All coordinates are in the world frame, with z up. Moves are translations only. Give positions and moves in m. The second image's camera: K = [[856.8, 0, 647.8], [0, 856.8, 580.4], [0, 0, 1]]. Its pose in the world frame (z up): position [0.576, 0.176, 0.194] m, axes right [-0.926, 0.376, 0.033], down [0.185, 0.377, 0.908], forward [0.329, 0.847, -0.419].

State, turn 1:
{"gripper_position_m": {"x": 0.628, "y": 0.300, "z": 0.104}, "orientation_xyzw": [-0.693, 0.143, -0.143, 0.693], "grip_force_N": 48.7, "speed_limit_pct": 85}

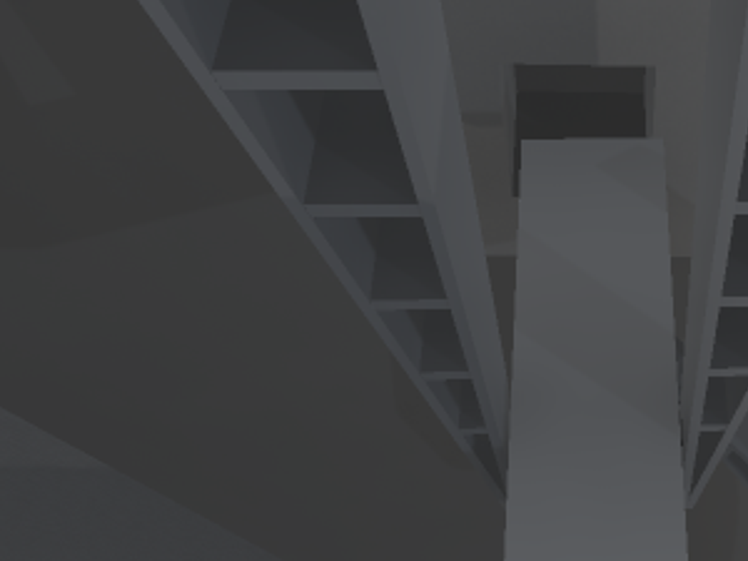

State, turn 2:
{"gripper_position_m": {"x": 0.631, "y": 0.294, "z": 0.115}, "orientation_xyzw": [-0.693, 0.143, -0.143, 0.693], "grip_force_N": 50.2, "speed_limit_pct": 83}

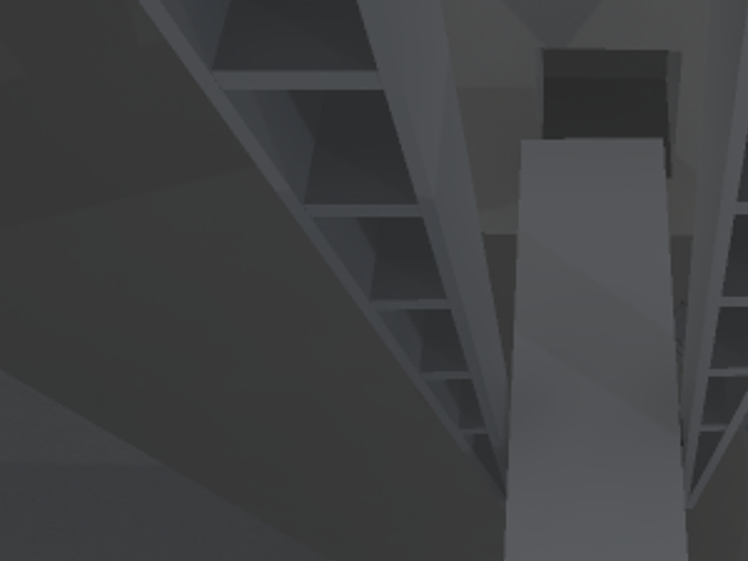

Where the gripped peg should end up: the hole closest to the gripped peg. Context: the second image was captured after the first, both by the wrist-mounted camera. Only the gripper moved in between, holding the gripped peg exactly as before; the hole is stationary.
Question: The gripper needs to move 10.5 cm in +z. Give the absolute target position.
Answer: {"x": 0.631, "y": 0.294, "z": 0.220}

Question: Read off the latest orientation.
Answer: [-0.693, 0.143, -0.143, 0.693]
